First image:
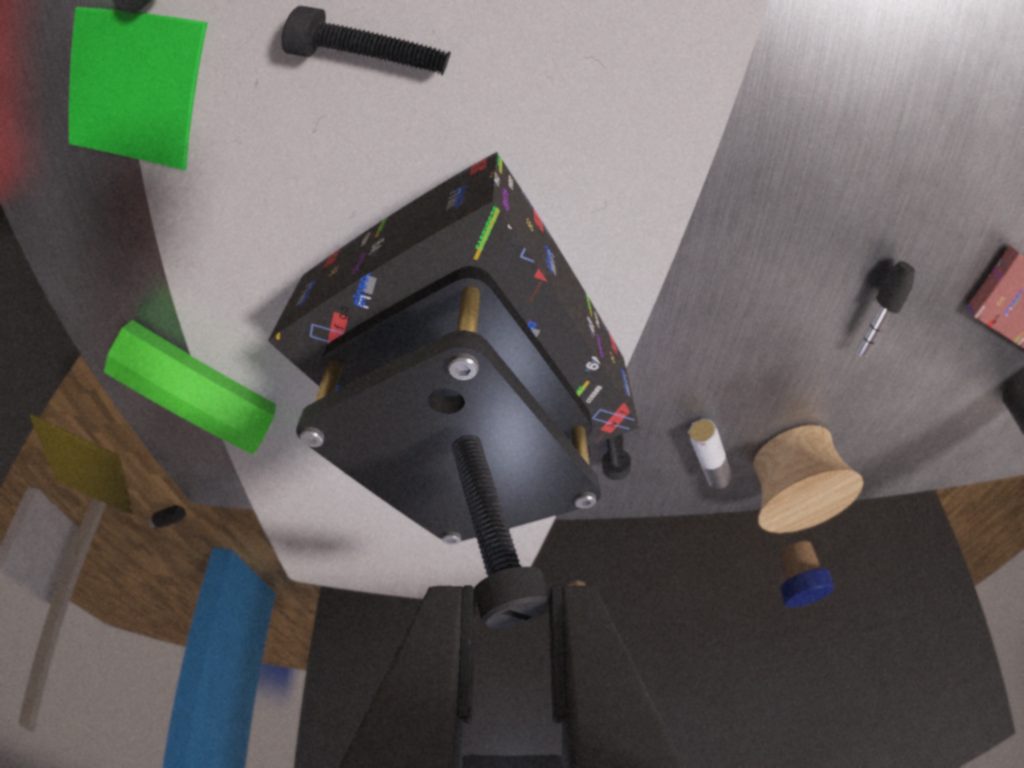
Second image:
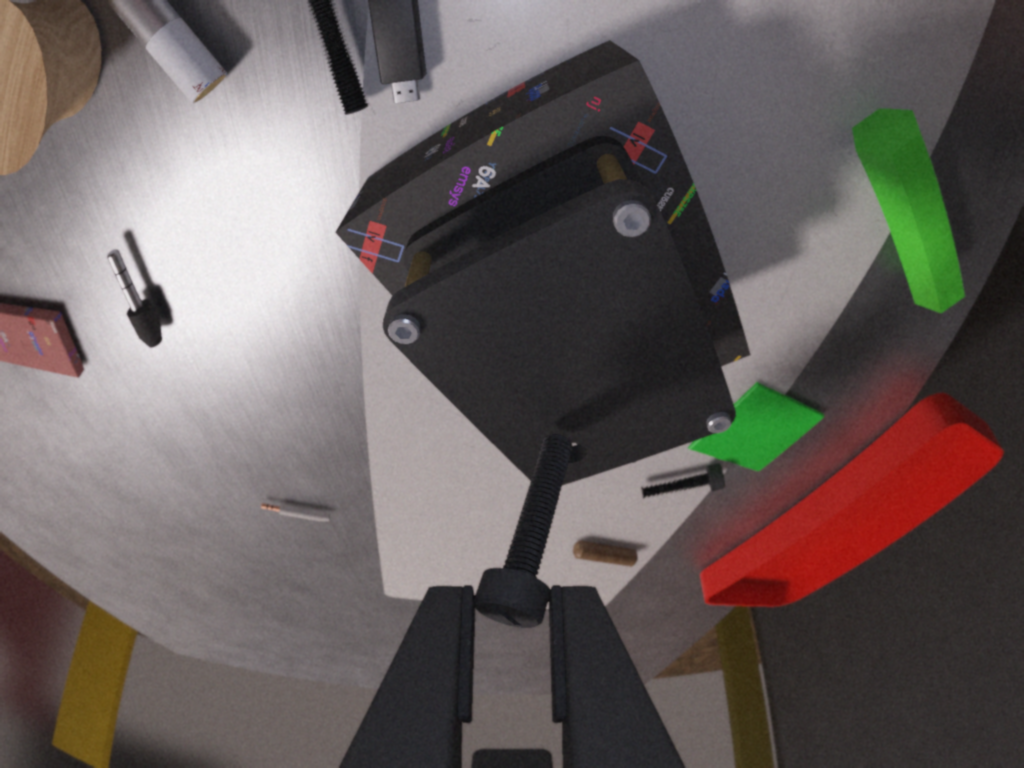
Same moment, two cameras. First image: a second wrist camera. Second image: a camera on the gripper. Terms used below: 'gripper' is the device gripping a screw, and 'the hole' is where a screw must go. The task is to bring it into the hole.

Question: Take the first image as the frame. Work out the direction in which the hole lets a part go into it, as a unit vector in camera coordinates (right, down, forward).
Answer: [0.00, -0.73, 0.68]
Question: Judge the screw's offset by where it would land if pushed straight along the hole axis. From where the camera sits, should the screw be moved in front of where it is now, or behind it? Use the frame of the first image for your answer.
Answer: in front
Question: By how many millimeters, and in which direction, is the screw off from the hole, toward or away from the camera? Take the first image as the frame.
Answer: 10.2 mm away from the camera
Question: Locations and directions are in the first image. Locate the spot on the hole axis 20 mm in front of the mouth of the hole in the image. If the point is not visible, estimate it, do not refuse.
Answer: (438, 467)
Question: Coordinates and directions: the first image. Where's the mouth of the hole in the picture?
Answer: (446, 401)
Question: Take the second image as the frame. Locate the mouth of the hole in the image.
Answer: (570, 453)
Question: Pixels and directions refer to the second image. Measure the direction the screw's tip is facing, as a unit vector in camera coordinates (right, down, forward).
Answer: [0.27, -0.71, 0.65]
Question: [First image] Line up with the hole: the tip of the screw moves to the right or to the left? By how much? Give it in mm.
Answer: left, 6.0 mm
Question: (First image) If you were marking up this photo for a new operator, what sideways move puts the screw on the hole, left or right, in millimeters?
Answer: Left, 6.0 mm
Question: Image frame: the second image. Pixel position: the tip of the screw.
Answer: (558, 443)
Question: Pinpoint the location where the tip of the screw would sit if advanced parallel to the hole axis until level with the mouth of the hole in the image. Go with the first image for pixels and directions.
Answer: (467, 429)
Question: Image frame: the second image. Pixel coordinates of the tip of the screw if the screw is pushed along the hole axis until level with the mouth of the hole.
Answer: (557, 428)
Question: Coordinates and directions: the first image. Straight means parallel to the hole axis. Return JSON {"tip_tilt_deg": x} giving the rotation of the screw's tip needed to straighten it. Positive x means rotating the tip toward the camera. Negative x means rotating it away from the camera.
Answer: {"tip_tilt_deg": 2.9}
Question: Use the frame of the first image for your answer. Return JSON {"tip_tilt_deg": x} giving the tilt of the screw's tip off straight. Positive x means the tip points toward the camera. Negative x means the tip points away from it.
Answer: {"tip_tilt_deg": -2.9}
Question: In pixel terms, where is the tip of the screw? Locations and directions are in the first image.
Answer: (466, 444)
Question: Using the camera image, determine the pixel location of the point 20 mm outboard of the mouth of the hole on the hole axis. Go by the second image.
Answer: (575, 515)
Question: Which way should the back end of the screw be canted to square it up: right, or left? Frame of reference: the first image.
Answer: It should be canted left.
